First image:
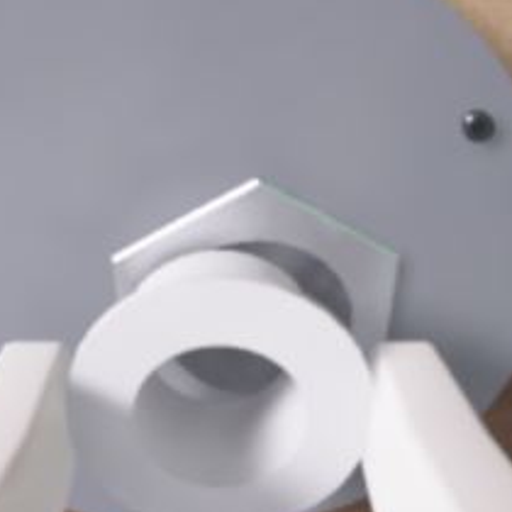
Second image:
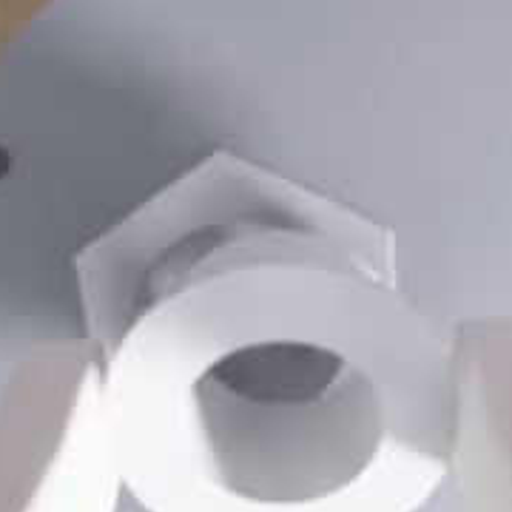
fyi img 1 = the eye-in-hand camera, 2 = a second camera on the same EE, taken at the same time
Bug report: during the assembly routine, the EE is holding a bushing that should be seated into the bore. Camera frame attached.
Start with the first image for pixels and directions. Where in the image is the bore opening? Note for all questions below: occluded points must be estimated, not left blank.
x=256, y=323

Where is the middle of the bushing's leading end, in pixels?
x=219, y=340

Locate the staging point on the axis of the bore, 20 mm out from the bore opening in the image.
x=260, y=411

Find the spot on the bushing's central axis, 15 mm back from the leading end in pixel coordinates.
x=219, y=395

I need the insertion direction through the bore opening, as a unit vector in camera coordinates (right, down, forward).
[0.01, -0.67, 0.74]

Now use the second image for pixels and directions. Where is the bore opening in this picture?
x=239, y=328

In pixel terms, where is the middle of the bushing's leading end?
x=281, y=334

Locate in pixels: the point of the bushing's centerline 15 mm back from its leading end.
x=281, y=398

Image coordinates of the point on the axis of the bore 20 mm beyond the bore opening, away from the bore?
x=232, y=392

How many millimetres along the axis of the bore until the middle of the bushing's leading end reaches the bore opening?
3.9 mm

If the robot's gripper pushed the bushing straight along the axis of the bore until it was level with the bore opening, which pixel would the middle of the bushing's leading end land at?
x=281, y=323

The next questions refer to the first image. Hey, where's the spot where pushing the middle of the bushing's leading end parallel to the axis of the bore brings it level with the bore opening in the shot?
x=219, y=325

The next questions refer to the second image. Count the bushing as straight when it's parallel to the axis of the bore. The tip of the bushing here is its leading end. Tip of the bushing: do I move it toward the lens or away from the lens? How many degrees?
Away from the lens, 8.3°

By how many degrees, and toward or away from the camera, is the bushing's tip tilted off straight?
8.3 degrees, toward the camera.

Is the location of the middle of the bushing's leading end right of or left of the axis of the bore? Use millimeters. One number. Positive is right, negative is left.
5.8

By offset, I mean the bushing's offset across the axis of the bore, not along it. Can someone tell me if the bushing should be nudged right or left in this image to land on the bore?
It should be nudged left.

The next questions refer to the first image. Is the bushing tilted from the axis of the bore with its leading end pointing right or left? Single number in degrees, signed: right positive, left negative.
-1.0
